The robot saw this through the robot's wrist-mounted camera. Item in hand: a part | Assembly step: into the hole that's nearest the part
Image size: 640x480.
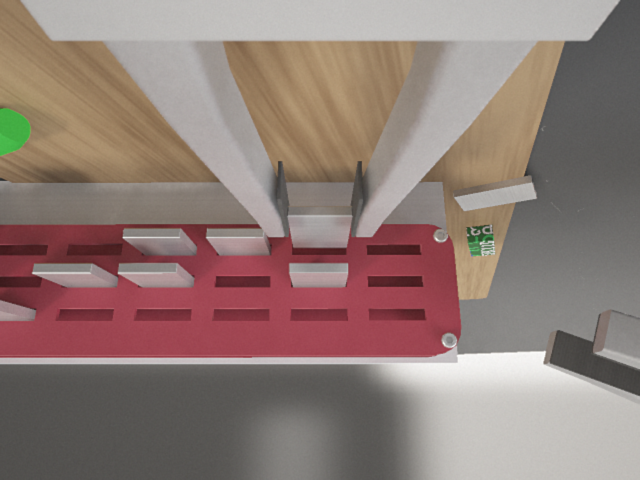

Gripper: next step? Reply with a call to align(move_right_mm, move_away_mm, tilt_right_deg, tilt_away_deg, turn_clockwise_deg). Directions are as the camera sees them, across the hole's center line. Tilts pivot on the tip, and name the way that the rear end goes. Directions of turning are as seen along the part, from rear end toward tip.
align(-0.4, -0.4, 0, 0, 0)

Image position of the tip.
[319, 243]

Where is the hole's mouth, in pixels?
[319, 249]

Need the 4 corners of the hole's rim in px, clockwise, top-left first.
[291, 243], [346, 243], [346, 255], [291, 255]

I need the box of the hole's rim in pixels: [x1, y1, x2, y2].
[291, 243, 346, 255]

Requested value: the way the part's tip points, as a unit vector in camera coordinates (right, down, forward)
[0.00, 0.31, 0.95]

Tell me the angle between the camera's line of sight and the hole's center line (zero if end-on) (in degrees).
17

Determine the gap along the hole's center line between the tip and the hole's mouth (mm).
6.9

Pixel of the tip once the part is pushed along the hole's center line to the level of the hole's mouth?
[320, 248]
